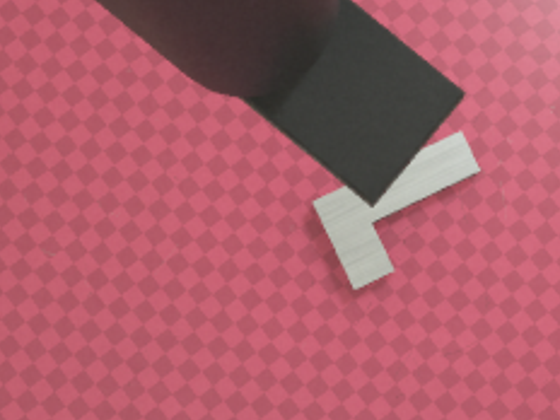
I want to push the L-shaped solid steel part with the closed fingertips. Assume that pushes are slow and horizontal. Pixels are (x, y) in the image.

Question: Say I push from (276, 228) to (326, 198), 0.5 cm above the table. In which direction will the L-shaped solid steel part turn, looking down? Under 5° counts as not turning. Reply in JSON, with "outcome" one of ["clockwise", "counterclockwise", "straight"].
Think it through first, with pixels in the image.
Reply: In the image, it goes mostly right.
The center of mass is at (388, 204).
The push's line passes above the center of mass.
Pushing right, above the center of mass, turns it clockwise.
Answer: {"outcome": "clockwise"}
